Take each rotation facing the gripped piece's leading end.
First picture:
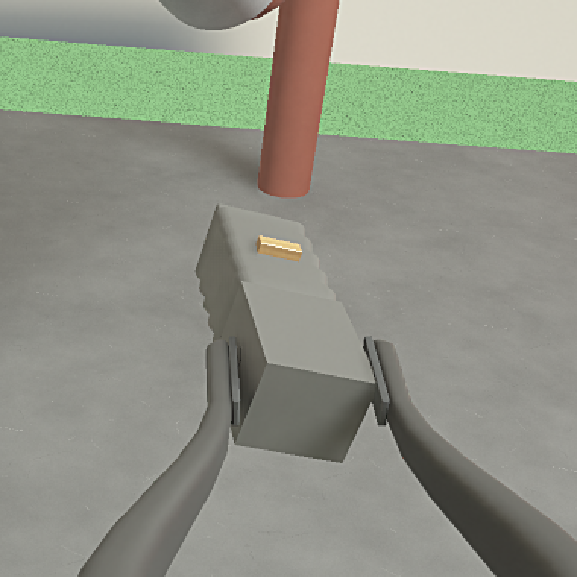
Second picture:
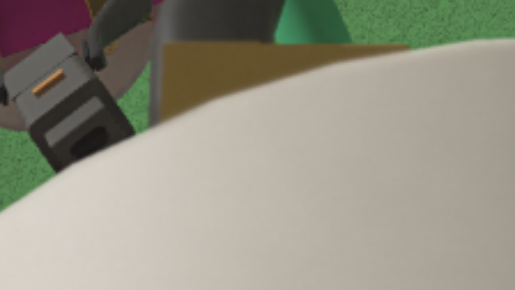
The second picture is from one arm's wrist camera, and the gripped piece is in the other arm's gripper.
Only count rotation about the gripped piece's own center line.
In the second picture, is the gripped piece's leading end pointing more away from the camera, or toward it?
toward
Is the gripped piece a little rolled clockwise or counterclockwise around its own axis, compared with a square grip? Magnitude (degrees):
counterclockwise, 16.5°
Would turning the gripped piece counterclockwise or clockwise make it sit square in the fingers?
clockwise
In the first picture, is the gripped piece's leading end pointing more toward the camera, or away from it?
away
